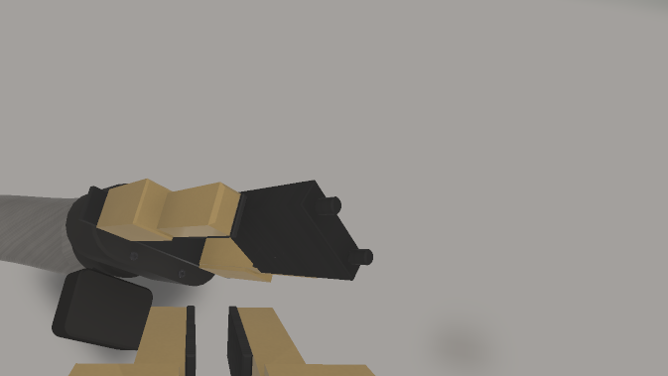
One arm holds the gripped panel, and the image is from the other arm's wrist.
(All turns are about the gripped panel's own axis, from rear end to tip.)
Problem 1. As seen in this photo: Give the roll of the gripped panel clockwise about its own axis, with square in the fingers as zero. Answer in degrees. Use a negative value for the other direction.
21
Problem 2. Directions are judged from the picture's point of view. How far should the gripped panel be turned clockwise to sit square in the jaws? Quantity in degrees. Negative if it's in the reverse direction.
-21
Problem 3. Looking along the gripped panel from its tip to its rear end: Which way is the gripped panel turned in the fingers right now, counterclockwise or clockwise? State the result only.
clockwise
